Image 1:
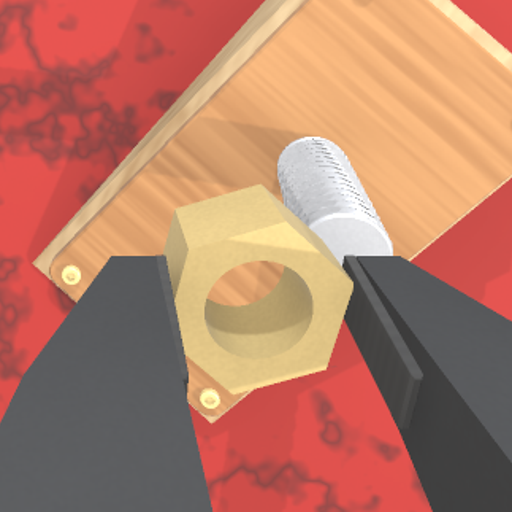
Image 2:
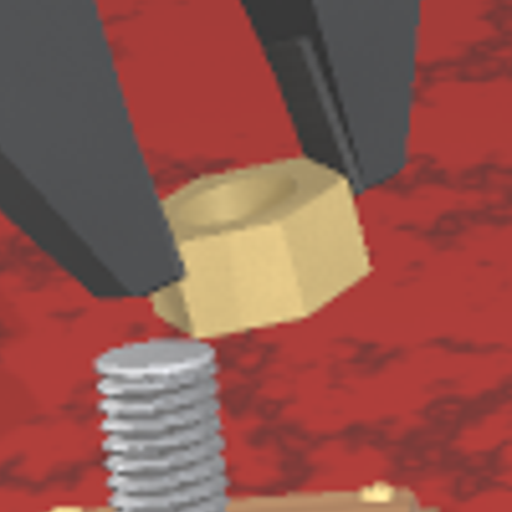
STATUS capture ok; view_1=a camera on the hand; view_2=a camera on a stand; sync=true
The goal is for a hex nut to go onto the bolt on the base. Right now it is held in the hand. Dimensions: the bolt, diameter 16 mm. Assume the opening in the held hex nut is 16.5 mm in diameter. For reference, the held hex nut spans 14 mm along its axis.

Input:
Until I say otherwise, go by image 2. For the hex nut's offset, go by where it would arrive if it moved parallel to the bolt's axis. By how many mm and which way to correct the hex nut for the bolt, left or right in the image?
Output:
15 mm left
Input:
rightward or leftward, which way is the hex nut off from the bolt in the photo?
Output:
rightward
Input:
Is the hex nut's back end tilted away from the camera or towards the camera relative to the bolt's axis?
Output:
Towards
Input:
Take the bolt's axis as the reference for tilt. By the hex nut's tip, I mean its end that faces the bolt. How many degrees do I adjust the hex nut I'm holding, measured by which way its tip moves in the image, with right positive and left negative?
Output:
-10°
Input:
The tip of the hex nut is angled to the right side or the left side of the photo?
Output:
It is angled to the right side.
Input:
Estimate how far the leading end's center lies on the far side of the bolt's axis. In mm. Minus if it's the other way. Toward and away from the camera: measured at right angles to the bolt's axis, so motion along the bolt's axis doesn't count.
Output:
10
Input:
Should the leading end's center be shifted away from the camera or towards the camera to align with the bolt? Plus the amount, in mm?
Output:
Towards, 10 mm
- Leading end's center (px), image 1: (236, 262)
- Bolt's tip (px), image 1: (345, 256)
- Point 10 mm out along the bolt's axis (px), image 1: (357, 289)
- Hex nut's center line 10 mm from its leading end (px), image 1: (252, 296)
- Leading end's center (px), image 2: (263, 294)
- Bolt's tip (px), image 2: (154, 353)
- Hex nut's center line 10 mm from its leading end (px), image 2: (244, 224)
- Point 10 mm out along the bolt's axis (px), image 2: (147, 278)
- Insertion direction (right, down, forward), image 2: [0.07, 0.98, 0.18]
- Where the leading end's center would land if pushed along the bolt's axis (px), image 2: (266, 324)
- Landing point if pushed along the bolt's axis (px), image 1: (235, 250)
